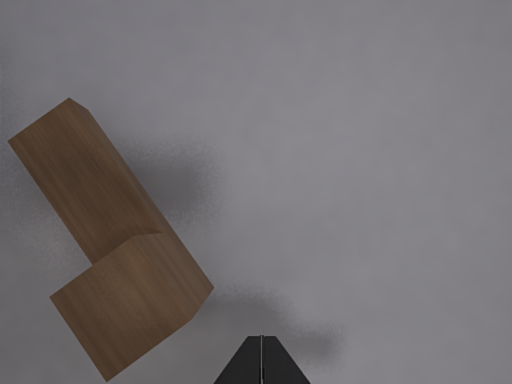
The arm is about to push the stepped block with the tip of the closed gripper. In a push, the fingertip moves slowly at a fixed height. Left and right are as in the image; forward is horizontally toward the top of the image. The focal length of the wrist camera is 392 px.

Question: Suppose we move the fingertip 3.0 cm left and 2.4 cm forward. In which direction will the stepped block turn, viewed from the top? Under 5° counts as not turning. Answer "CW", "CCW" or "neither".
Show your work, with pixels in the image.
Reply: The push goes from [261, 350] to [187, 289].
In the image, it goes mostly left.
The center of mass is at [123, 244]. Projected to the push's height, it's at [132, 243].
The push's line passes through the center of mass.
Pushing left, through the center of mass, slides it with almost no turn.
Answer: neither

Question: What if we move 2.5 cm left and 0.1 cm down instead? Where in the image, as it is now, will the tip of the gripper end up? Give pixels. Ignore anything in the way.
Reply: [200, 349]

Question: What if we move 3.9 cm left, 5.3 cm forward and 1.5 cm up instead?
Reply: [156, 216]

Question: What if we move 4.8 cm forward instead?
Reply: [261, 229]

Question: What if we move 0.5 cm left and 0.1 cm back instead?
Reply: [249, 352]

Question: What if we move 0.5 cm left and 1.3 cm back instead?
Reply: [248, 383]
